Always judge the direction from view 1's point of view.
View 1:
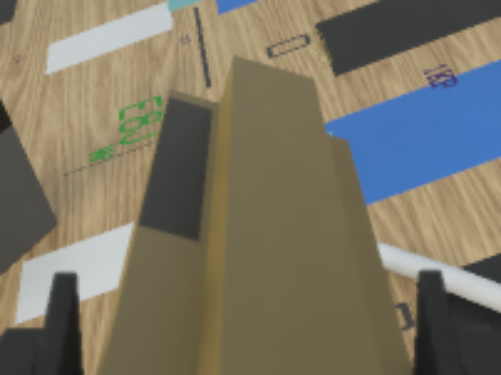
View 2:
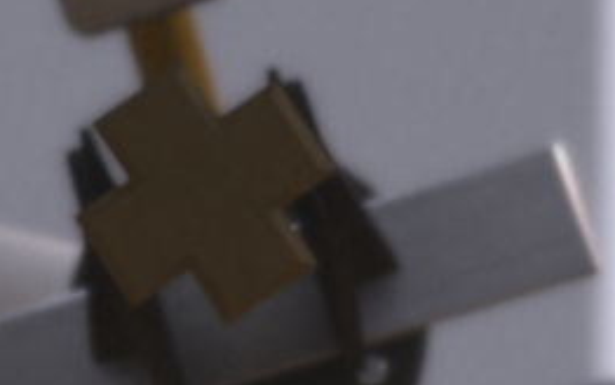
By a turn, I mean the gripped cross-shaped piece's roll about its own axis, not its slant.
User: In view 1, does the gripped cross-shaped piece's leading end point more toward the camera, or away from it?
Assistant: away
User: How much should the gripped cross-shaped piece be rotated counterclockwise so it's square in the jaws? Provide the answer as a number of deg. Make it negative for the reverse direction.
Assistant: 17
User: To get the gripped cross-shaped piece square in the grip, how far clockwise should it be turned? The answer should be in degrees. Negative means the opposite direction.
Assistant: -17
